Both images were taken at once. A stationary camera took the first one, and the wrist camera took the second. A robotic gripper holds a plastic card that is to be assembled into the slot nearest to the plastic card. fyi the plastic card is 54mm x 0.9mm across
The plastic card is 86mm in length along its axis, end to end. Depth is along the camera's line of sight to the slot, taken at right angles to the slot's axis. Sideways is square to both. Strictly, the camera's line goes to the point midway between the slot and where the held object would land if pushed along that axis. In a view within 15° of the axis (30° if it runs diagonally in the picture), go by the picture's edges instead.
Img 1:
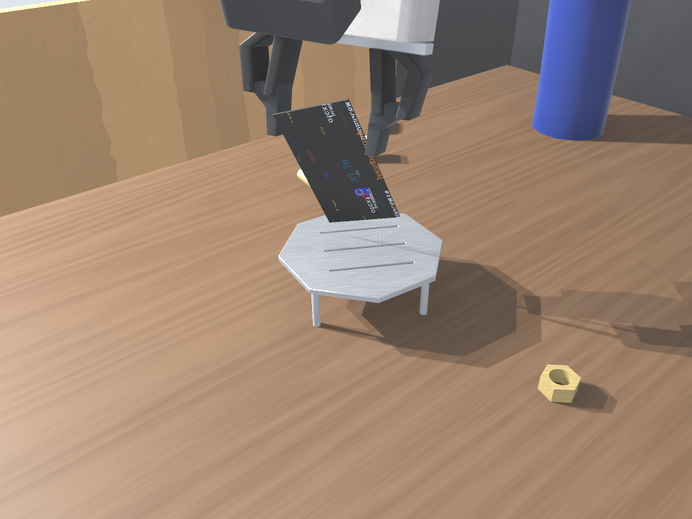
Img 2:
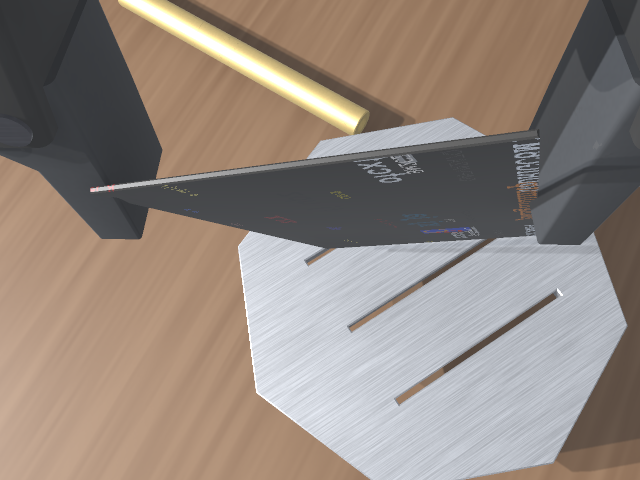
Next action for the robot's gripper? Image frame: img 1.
Swing the plastic card's upper end 22° to the right and 4° further from the camera, pivoting on its lower end. Twist it 33° anticlockwise, as seen from its upper end. Shift the plastic card 1.4 mm to the right and 6.1 mm nearer to the camera. Then guide it straight in.
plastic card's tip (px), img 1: (363, 219)
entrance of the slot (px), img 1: (365, 246)
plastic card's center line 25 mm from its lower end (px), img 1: (349, 189)
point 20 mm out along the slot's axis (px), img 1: (365, 221)
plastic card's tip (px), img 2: (424, 241)
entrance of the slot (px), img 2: (430, 277)
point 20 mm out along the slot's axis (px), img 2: (441, 257)
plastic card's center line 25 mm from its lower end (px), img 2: (402, 229)
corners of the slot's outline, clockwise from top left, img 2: (350, 325), (503, 226), (507, 231), (353, 330)
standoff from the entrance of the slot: 17.4 mm
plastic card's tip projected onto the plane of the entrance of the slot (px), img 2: (416, 260)
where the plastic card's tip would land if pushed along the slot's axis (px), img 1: (363, 242)
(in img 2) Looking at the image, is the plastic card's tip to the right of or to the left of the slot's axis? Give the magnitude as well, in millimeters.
left, 5.6 mm
